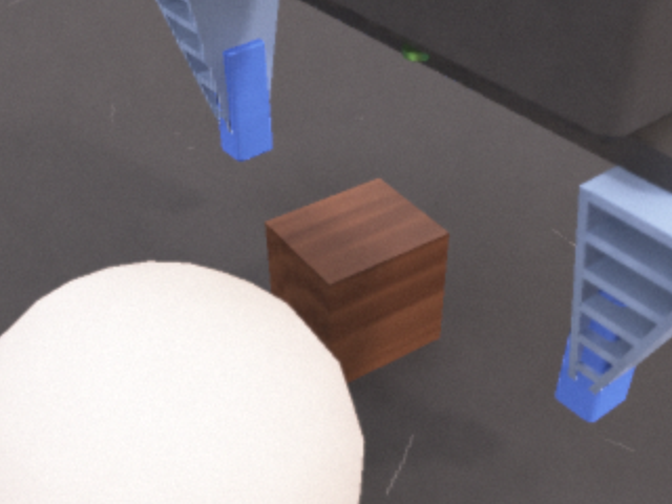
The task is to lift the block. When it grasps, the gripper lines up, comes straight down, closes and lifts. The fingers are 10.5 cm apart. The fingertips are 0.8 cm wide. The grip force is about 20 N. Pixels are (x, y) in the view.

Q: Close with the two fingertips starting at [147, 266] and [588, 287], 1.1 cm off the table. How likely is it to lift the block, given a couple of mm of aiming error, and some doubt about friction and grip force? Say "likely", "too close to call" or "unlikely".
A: too close to call
